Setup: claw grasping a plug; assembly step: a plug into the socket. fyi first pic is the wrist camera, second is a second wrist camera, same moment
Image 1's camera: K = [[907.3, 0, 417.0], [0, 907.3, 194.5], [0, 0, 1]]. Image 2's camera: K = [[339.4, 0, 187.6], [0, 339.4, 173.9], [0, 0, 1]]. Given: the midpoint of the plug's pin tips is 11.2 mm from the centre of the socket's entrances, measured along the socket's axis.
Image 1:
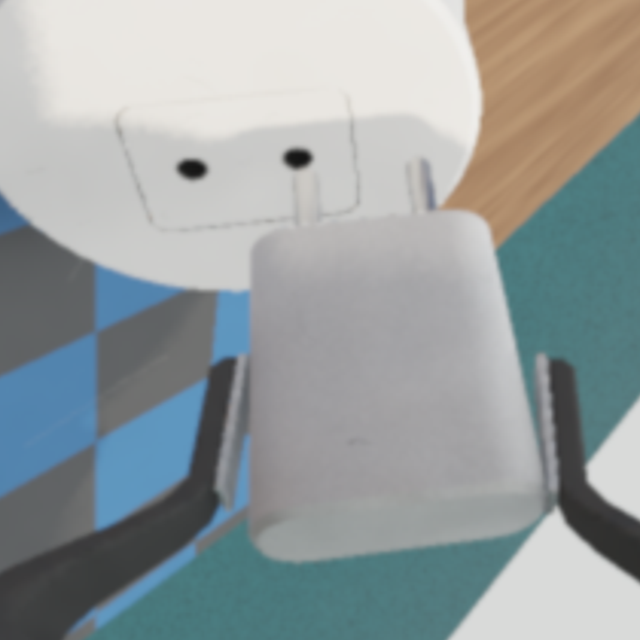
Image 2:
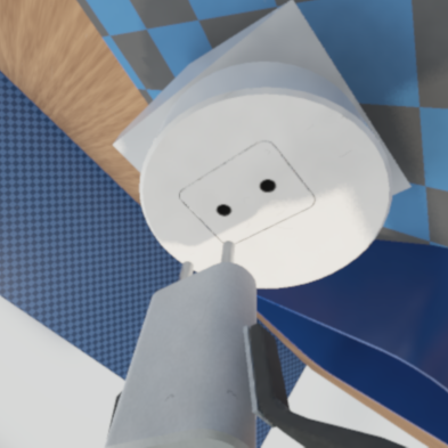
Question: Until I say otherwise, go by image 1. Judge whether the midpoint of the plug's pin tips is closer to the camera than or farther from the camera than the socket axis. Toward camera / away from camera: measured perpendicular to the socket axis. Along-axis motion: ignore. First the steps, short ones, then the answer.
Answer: Image 1: tip at (361, 170), socket at (245, 164)
Image 2: tip at (208, 254), socket at (245, 198)
Let g be the gap along the axis, d the offset away from image 1's camera, and s the offset to the right in image 1
s ≈ 20.2 mm
In image 1 it looks 0.7 mm out along the axis: 0.69 g + 0.72 d - 0.06 s = 0.7
In image 2 it looks 20.7 mm out along the axis: 0.59 g - 0.68 d + 0.42 s = 20.7
Solving: g = 11.3 mm, d = -8.2 mm
Answer: closer
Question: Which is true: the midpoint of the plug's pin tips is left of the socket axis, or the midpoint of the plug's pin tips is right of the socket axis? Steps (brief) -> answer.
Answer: Tip at (361, 170), socket at (245, 164)
Gap along the axis ≈ 11.2 mm
Pushed straight in, it lands at (356, 126)
Its miss has a component of 113.3 px right
Scale that way ≈ 5.61 px/mm
Offset = 113.3 / 5.61 = 20.2 mm
Answer: right
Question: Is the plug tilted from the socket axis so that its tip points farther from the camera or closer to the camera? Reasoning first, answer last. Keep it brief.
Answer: If it were straight, the plug would be seen about 45° from end-on
It's seen about 47° from end-on
Its back end leans 47 - 45 = 2° farther from the camera, so its tip points closer to the camera
Answer: closer
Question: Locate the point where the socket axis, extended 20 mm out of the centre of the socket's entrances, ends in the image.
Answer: (244, 247)
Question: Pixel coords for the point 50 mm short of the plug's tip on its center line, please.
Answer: (392, 441)
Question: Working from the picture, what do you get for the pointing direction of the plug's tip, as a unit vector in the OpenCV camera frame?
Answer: [-0.12, -0.74, 0.66]
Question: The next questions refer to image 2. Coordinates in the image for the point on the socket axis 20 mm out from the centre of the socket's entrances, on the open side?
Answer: (244, 237)
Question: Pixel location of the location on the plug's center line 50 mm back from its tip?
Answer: (182, 402)
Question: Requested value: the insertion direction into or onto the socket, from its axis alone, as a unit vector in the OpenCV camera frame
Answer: [0.15, -0.54, 0.83]
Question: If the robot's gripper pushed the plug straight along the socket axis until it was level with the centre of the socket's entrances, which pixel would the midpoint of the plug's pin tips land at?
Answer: (210, 233)
